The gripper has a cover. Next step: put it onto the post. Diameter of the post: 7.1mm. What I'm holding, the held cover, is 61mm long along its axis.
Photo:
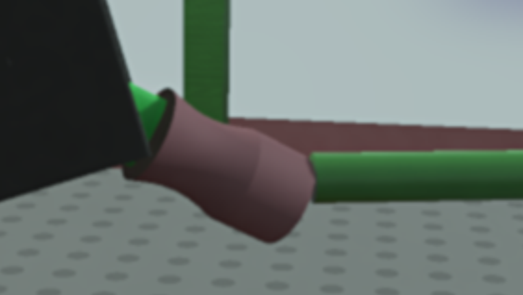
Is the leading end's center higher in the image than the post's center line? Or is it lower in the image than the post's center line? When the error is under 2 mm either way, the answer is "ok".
Lower
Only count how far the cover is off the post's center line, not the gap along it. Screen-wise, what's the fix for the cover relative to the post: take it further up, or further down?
Take it further up on the screen.
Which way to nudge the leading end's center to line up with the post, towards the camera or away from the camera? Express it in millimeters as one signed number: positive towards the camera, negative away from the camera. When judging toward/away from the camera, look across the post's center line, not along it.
2
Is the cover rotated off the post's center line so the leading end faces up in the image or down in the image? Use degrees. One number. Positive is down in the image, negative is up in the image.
24
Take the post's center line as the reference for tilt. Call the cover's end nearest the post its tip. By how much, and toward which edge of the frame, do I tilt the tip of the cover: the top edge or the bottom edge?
24° toward the top edge
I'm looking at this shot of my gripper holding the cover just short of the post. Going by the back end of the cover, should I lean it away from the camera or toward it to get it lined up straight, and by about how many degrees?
Away from the camera, 22°
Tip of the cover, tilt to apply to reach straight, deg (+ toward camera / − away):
22°
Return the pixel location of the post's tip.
(312, 178)
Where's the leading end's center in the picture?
(286, 199)
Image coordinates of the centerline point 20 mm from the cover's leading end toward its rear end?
(166, 142)
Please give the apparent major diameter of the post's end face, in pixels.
50 px
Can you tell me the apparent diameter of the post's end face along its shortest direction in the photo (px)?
9 px
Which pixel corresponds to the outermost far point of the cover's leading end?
(265, 193)
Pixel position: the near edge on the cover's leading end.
(308, 207)
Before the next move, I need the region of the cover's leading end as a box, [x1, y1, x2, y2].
[258, 155, 315, 244]
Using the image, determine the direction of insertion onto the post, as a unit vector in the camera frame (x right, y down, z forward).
[0.99, -0.01, 0.12]
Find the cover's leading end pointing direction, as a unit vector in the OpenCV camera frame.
[0.82, 0.42, 0.40]
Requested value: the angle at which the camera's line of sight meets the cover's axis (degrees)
62°
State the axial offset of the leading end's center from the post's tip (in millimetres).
4 mm
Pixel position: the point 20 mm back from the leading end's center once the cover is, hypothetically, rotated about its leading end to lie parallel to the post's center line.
(143, 202)
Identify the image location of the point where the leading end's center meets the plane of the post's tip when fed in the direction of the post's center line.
(310, 199)
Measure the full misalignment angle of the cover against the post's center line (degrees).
31°
